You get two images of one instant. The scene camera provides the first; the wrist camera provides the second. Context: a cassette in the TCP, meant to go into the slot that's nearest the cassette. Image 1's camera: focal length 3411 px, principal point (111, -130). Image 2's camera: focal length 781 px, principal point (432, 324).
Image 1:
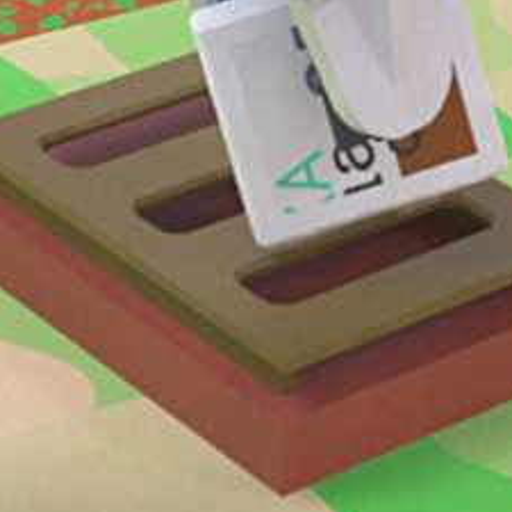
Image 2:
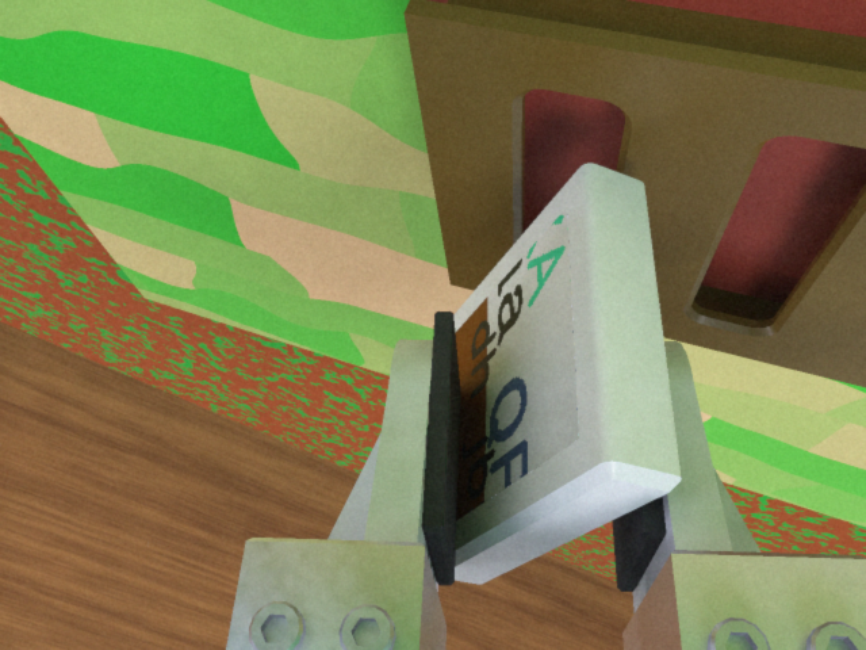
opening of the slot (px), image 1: (367, 247)
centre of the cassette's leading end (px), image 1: (382, 204)
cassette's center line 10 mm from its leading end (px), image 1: (366, 148)
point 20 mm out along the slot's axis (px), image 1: (369, 139)
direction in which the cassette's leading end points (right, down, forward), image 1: [0.28, 0.93, 0.24]
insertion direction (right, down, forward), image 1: [0.01, 0.92, 0.40]
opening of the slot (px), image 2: (562, 210)
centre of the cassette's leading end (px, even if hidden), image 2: (529, 261)
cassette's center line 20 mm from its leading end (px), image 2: (531, 385)
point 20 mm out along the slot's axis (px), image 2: (525, 332)
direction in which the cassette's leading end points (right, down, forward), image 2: [0.05, -0.84, 0.54]
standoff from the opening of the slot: 0.88 cm
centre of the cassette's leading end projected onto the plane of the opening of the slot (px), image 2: (545, 210)
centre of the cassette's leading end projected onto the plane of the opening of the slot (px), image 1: (381, 251)
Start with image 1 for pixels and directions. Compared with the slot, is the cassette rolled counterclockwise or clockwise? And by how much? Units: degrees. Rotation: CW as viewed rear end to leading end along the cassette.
clockwise, 28°
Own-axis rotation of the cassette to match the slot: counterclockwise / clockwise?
counterclockwise
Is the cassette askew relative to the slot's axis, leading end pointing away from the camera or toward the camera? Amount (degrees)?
toward, 7°
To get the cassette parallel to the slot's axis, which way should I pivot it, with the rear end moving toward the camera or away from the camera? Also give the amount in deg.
toward, 7°
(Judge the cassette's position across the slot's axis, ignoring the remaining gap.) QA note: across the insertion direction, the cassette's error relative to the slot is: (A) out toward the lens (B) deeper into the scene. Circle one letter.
A
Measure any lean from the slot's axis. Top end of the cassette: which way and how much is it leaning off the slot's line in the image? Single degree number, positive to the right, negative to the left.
-16°
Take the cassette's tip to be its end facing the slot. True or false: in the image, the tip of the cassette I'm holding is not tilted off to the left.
True
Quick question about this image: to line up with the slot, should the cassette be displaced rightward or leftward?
It should be displaced leftward.
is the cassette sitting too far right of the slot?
yes
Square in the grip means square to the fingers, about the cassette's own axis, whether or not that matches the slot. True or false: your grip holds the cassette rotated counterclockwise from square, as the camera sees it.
False
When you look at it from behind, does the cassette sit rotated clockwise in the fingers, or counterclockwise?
clockwise
